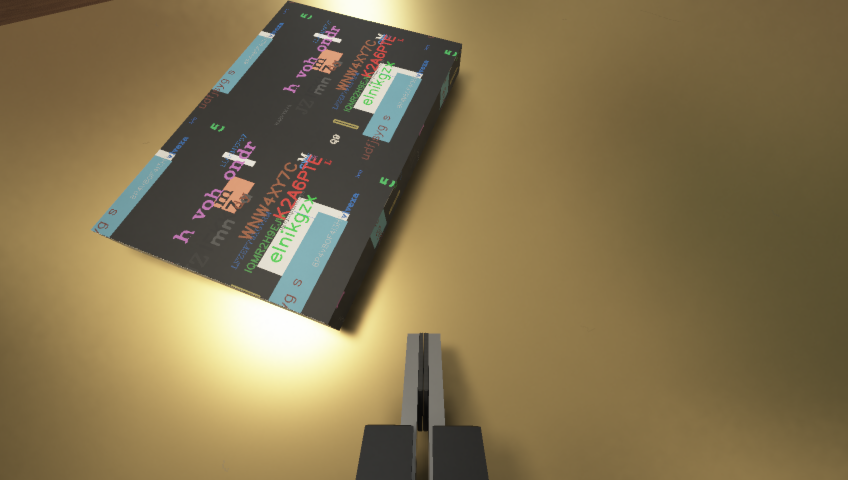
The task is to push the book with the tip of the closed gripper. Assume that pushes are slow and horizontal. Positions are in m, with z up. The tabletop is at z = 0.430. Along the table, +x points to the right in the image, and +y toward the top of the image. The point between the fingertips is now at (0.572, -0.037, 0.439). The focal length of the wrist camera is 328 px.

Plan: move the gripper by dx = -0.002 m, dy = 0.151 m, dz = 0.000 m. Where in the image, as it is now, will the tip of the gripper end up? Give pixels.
(420, 102)

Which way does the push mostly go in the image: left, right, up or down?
up

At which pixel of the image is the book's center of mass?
(309, 136)

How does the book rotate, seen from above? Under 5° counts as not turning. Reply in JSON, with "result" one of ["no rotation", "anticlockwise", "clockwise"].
{"result": "anticlockwise"}
